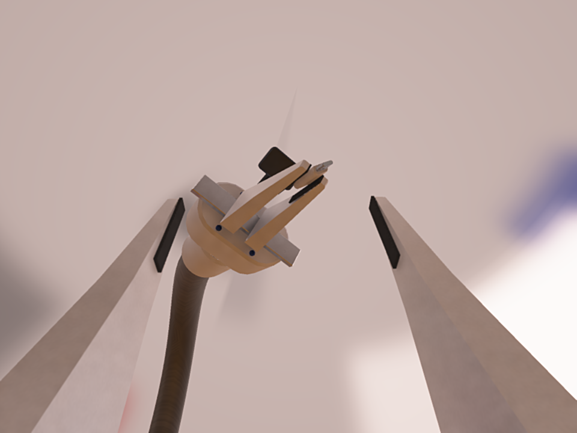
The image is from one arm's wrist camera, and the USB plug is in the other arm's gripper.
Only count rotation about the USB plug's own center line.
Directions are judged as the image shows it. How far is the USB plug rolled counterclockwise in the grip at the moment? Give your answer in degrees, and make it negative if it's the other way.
-29.6

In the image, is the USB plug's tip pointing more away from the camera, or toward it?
toward

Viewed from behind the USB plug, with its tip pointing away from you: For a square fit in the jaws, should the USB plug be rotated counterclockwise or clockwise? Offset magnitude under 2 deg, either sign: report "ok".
clockwise

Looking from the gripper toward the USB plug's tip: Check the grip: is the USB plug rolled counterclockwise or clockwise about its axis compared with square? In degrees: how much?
counterclockwise, 29.6 deg
